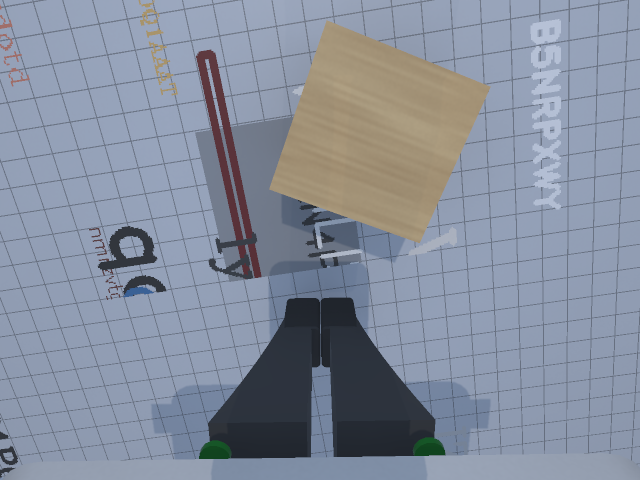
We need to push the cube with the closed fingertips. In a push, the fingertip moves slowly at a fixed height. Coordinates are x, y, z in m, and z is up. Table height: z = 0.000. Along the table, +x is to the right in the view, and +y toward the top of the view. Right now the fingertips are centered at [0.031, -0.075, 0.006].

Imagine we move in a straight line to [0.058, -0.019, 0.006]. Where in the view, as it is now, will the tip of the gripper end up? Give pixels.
[414, 136]

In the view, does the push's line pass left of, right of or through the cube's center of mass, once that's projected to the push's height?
Right of it

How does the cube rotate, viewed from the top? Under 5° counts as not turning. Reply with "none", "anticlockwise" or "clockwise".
anticlockwise

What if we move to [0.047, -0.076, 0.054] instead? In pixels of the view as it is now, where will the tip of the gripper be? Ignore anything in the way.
[392, 416]
